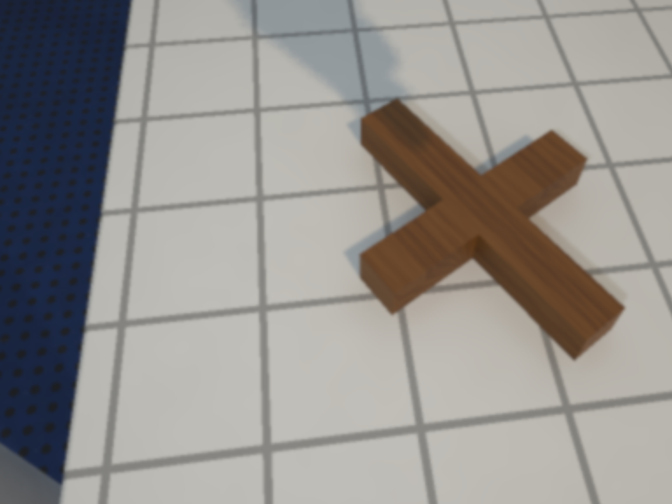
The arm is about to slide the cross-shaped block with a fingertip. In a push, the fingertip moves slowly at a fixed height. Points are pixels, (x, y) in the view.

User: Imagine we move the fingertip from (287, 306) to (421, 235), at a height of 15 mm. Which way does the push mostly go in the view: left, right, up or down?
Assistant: right

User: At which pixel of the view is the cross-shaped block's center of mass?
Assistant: (477, 216)

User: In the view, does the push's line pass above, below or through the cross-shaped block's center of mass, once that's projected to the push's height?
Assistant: Through it

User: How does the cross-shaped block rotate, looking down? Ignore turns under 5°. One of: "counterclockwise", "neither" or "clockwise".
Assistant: neither
